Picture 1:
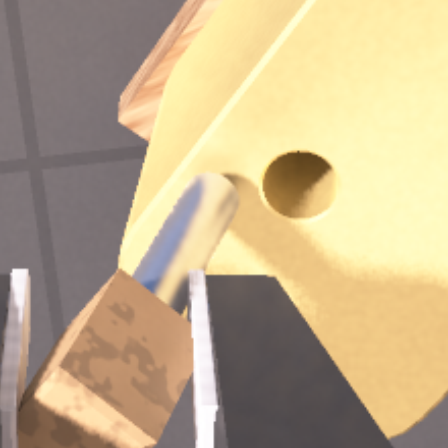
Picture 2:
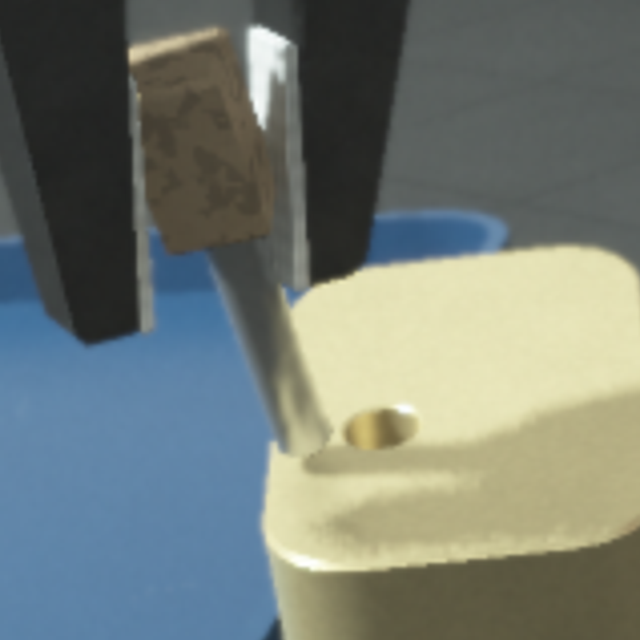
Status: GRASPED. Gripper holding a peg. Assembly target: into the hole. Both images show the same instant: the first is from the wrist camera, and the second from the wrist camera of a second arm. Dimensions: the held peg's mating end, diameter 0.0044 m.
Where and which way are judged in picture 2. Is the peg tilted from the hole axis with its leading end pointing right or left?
Right
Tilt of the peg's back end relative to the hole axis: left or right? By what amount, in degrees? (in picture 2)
8° left
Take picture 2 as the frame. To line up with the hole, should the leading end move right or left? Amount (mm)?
5.7 mm right
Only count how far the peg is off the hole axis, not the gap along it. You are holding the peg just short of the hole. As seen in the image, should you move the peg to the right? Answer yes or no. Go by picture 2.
Yes
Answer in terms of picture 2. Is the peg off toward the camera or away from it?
toward
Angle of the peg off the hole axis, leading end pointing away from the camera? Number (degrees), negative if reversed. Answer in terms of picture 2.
6
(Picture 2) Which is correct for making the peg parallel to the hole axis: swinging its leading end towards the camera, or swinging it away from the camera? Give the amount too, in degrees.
6° towards
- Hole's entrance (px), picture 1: (300, 187)
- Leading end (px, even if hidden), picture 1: (213, 194)
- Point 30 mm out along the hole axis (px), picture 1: (282, 399)
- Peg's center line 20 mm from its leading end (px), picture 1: (137, 329)
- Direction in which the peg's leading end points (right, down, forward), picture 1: [0.30, -0.49, 0.82]
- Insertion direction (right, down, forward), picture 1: [0.12, -0.48, 0.87]
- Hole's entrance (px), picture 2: (382, 426)
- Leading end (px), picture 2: (307, 444)
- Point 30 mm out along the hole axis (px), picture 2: (323, 58)
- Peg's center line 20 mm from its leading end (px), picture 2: (226, 224)
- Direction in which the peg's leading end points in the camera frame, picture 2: [0.27, 0.81, 0.52]
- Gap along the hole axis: 1.5 mm
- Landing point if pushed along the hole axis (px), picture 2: (310, 461)
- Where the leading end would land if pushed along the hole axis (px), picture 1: (215, 186)
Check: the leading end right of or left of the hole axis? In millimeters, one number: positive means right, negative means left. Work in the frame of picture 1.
-6.4
